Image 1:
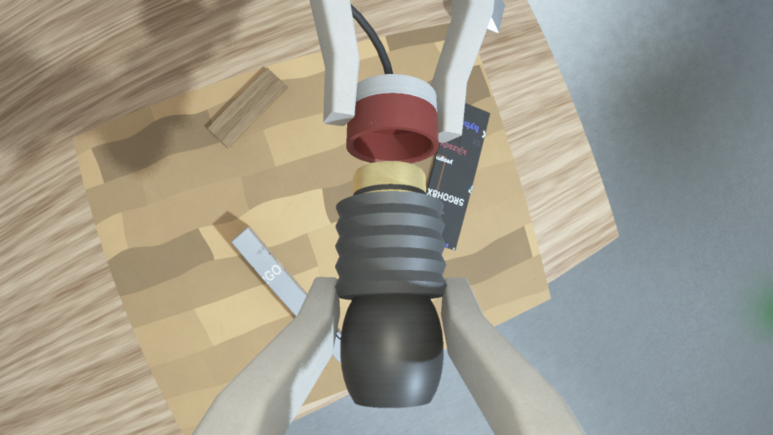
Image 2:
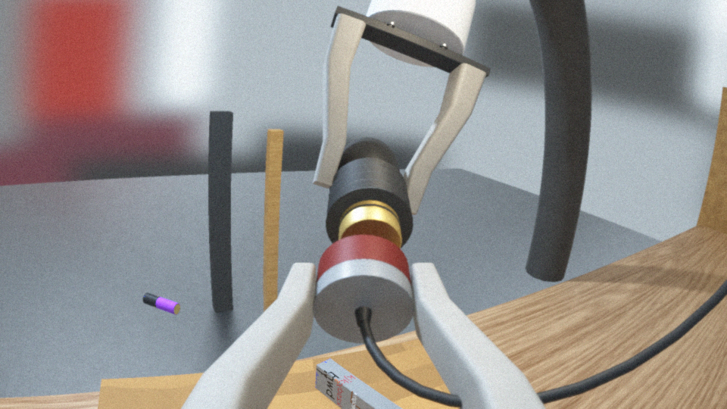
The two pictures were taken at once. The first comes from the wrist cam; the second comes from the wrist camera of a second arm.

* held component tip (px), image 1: (389, 174)
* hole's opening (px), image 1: (392, 147)
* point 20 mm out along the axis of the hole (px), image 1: (392, 193)
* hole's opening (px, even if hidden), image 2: (363, 271)
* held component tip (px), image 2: (370, 244)
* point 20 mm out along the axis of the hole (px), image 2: (363, 242)
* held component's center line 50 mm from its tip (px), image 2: (367, 187)
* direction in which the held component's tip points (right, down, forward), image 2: [0.01, 0.53, -0.84]
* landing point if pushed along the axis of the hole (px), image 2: (370, 263)
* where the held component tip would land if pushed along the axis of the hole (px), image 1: (389, 142)
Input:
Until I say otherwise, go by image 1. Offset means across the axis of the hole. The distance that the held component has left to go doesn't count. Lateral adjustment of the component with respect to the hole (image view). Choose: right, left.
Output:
Right
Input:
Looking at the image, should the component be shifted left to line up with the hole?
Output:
No
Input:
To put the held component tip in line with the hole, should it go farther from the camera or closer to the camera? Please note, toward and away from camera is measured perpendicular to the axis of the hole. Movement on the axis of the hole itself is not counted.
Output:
farther
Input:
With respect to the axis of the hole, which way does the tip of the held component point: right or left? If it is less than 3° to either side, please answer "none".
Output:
none
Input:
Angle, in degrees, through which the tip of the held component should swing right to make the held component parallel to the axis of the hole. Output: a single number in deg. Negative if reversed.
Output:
1
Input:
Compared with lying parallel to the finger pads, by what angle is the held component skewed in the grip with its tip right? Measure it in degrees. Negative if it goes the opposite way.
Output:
-1
